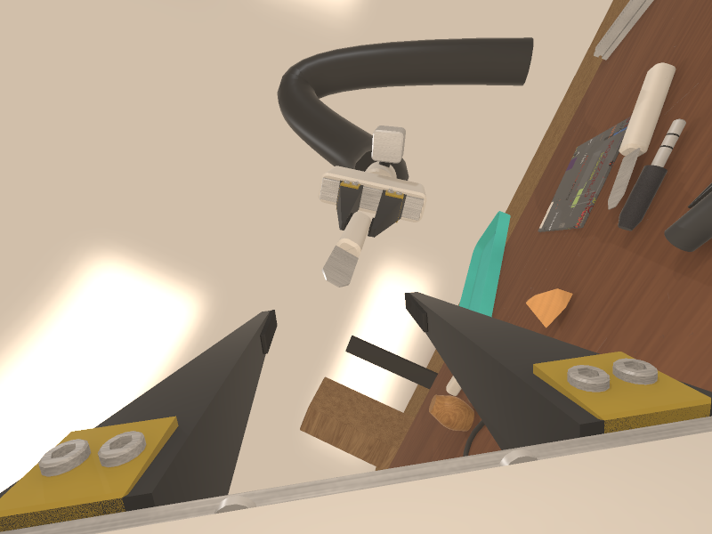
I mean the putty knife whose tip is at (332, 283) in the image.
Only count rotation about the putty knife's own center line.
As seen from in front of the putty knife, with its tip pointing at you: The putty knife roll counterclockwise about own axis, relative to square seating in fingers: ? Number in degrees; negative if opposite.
-18.1
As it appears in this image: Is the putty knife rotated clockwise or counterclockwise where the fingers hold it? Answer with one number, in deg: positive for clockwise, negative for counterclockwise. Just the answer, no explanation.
18.1
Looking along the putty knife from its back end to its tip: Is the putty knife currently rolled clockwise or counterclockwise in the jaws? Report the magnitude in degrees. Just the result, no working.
counterclockwise, 18.1 degrees
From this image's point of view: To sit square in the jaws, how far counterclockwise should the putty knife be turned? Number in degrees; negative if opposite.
18.1
